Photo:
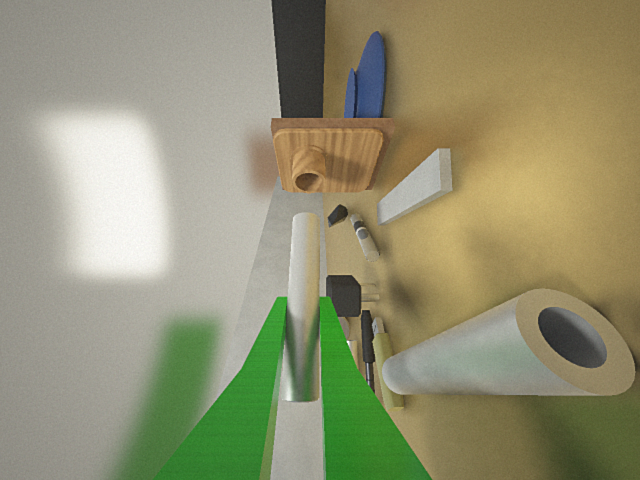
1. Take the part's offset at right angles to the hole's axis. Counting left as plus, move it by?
-1.2 mm

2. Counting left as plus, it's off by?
1.2 mm

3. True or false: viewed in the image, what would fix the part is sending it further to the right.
True
